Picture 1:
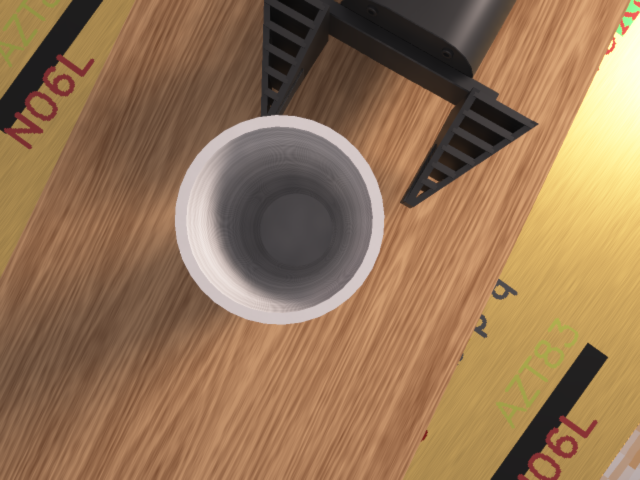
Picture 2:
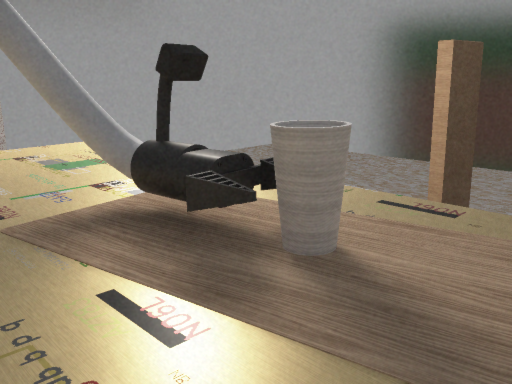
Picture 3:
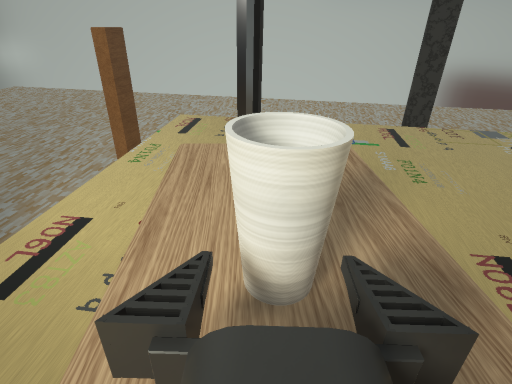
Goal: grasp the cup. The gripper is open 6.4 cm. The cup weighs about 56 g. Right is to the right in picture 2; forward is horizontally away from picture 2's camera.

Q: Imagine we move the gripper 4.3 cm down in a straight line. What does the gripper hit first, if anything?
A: The table
